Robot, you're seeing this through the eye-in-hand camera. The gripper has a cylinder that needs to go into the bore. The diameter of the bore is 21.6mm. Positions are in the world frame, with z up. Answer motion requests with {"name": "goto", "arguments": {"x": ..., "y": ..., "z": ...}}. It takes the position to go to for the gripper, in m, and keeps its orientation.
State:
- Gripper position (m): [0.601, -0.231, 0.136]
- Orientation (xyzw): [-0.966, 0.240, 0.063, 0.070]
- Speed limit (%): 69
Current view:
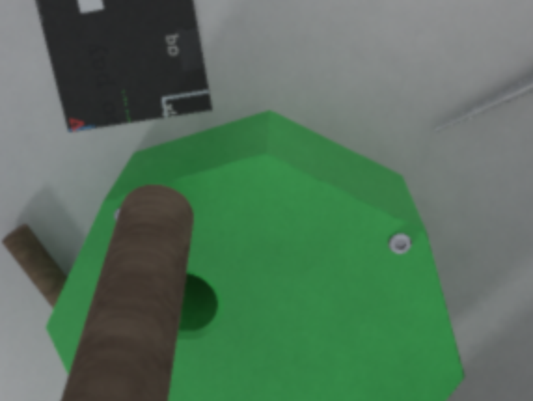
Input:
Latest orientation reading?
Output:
[-0.966, 0.240, 0.063, 0.070]

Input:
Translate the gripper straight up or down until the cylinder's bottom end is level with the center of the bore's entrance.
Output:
{"name": "goto", "arguments": {"x": 0.601, "y": -0.231, "z": 0.120}}
